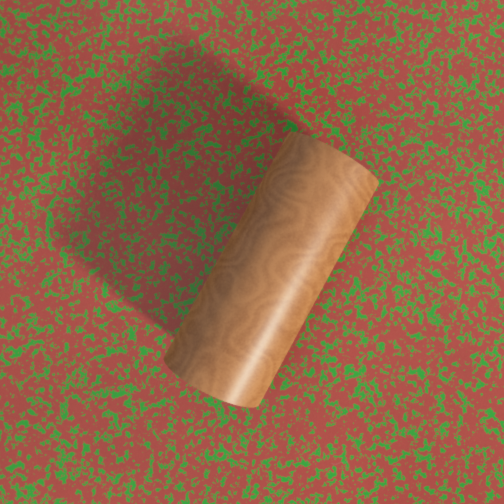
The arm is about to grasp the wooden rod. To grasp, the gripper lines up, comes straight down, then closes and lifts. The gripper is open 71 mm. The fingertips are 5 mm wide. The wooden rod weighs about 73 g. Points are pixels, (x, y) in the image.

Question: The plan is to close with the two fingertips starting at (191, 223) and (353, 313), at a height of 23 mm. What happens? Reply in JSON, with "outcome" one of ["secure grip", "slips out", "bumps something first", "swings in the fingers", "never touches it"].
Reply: {"outcome": "secure grip"}
